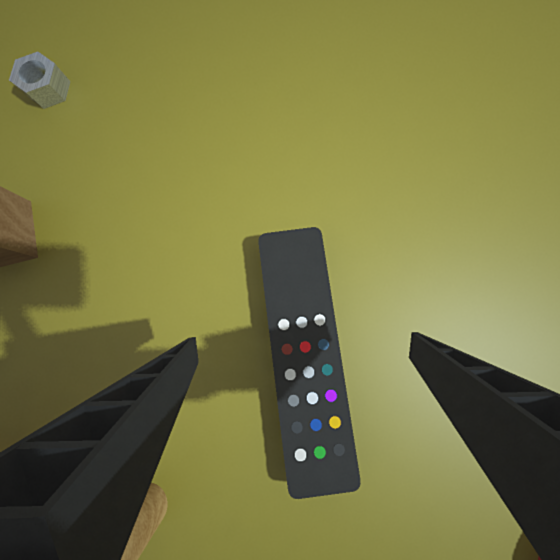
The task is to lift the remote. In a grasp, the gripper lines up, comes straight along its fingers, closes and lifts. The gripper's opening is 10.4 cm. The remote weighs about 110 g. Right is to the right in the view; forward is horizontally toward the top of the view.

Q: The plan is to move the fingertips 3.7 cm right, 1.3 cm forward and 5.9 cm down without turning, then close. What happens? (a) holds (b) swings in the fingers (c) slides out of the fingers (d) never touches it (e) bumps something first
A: e
